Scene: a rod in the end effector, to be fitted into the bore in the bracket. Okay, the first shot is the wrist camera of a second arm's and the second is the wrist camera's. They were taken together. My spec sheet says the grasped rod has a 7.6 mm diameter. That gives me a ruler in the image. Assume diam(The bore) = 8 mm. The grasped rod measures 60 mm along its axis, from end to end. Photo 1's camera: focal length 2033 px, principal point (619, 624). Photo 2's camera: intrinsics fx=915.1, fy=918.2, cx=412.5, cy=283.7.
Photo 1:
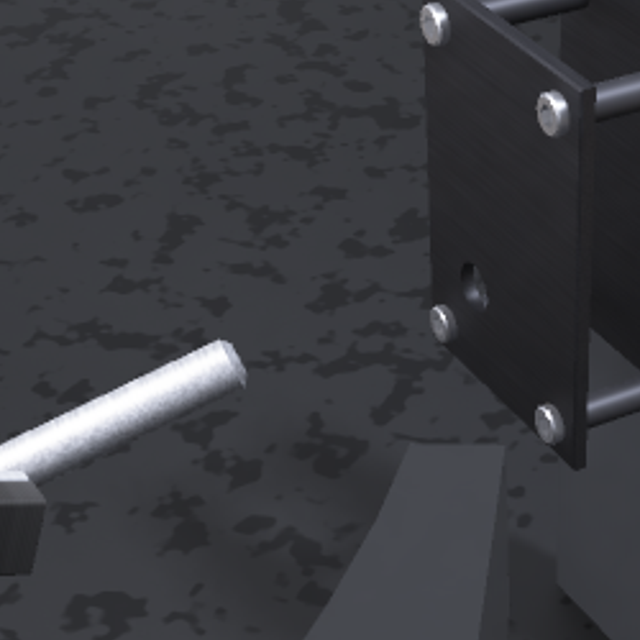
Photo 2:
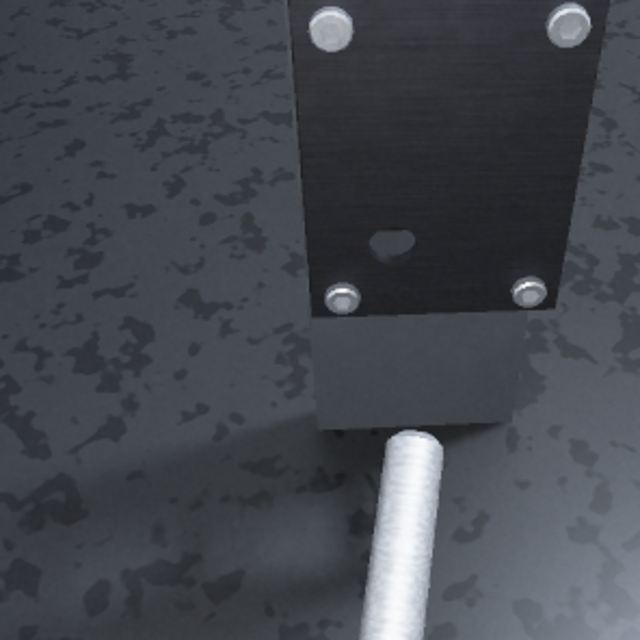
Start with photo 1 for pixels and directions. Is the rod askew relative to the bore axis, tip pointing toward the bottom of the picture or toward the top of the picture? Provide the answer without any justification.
up

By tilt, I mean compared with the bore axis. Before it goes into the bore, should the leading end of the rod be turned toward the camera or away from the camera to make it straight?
away
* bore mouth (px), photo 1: (473, 287)
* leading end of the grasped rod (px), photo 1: (239, 359)
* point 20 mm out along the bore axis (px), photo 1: (355, 323)
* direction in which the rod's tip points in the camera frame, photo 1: [0.89, -0.45, 0.08]
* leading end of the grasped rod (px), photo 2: (416, 437)
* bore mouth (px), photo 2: (392, 246)
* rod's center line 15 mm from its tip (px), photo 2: (401, 553)
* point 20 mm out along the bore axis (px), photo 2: (400, 334)
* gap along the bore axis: 38.9 mm
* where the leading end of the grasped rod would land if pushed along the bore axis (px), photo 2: (398, 244)
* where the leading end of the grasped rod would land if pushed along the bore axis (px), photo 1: (476, 289)
